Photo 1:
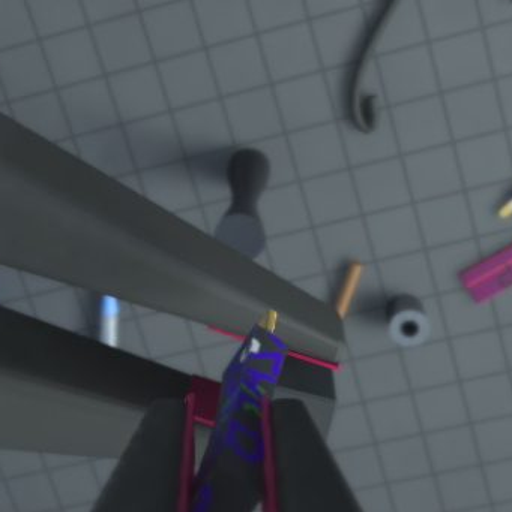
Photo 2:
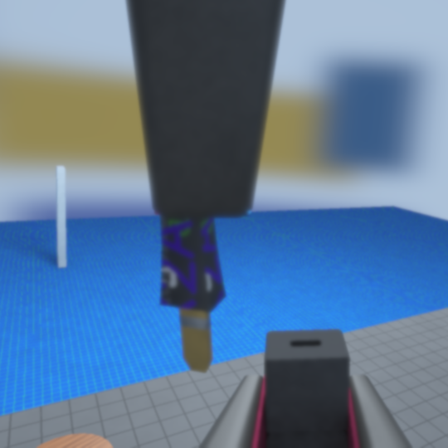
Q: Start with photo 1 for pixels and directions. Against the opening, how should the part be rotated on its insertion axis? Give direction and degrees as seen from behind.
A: Anticlockwise 18°

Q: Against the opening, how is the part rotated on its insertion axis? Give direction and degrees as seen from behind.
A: Clockwise 18°

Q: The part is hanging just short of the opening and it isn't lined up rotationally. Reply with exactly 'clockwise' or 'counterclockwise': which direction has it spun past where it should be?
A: clockwise

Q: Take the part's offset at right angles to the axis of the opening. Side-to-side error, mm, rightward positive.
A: -3.2 mm

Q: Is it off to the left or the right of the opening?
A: left

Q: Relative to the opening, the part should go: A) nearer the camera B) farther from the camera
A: B

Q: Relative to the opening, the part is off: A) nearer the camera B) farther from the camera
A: A

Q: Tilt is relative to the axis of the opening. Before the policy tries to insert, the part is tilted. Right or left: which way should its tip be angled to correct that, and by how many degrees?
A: Left, 5 degrees

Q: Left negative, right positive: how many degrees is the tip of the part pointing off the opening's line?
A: 5°

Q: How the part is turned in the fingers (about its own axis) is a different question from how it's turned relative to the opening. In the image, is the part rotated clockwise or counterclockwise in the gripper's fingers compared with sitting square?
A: clockwise

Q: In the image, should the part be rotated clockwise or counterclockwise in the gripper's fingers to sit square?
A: counterclockwise
